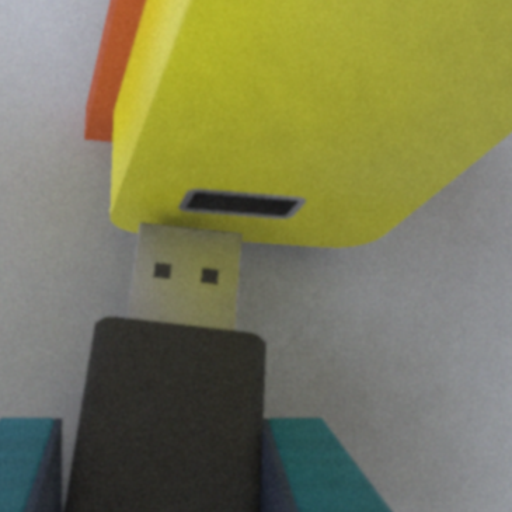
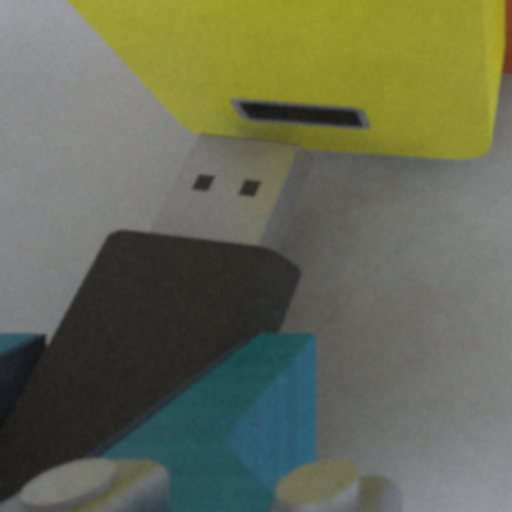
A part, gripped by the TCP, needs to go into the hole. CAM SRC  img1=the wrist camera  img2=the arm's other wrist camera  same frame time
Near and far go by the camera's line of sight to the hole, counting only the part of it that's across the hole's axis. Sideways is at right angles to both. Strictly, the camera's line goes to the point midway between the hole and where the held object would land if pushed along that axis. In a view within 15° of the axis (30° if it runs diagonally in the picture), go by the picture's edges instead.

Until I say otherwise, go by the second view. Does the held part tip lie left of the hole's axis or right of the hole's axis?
Left
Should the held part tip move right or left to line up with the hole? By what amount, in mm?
Right, 3.5 mm
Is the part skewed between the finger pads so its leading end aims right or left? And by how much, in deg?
Right, 7 degrees
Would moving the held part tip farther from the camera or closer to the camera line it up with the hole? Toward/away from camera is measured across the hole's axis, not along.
Closer
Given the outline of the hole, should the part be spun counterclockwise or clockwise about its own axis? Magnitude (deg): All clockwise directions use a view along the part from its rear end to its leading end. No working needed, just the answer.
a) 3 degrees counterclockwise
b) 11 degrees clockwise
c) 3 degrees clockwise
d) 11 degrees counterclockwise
b
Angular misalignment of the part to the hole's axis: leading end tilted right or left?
Right
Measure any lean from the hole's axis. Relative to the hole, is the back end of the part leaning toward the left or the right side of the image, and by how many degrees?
Toward the left side, 7 degrees
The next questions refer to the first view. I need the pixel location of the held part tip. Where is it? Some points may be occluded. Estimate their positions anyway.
[190, 234]
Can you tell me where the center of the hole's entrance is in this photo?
[241, 204]
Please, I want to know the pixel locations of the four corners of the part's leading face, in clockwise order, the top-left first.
[139, 221], [242, 232], [239, 247], [140, 237]
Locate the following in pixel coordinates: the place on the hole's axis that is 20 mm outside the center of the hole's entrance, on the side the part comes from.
[252, 385]
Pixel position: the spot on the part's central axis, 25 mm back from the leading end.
[166, 466]
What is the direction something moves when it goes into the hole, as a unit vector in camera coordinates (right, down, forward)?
[0.00, -0.85, 0.52]
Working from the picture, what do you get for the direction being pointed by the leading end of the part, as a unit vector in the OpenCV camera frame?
[0.12, -0.82, 0.56]
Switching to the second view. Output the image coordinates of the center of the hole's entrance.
[302, 114]
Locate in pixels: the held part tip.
[258, 145]
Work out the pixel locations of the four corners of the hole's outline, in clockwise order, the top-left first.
[237, 101], [356, 110], [363, 126], [249, 118]
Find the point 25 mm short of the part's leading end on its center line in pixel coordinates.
[148, 382]
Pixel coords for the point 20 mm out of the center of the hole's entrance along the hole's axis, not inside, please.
[250, 300]
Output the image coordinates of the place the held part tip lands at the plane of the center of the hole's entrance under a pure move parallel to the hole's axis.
[264, 126]
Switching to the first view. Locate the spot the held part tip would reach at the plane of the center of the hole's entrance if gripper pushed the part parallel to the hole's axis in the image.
[189, 215]
